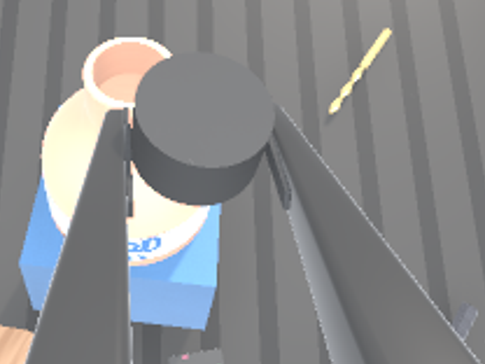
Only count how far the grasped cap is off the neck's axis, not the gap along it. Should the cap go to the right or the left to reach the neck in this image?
The left
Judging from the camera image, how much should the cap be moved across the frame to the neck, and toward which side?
16.1 mm toward the left
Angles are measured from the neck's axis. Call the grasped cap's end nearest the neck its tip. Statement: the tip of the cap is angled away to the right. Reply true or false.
false
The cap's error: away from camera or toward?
Toward the camera.
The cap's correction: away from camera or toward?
Away from the camera.
